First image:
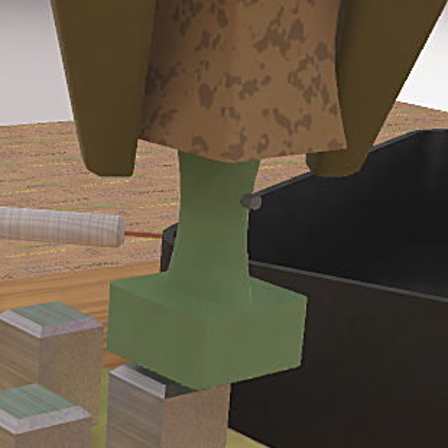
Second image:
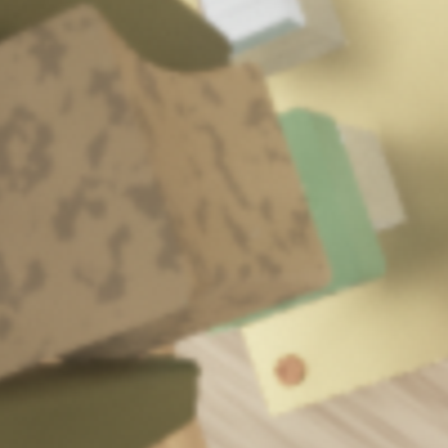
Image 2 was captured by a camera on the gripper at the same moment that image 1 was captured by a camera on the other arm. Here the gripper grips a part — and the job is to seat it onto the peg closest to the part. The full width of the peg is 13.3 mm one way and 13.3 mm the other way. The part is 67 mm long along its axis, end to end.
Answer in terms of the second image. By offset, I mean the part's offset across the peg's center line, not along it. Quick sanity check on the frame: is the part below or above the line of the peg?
Below

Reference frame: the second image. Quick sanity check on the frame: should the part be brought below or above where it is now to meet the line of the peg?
Above

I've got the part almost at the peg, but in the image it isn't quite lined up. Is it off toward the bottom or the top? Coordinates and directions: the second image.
bottom

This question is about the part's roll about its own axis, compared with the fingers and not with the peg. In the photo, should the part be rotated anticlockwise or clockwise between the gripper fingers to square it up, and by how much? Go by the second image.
It should be rotated 26° clockwise between the fingers.

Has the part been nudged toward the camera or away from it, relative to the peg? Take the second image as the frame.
Away from it
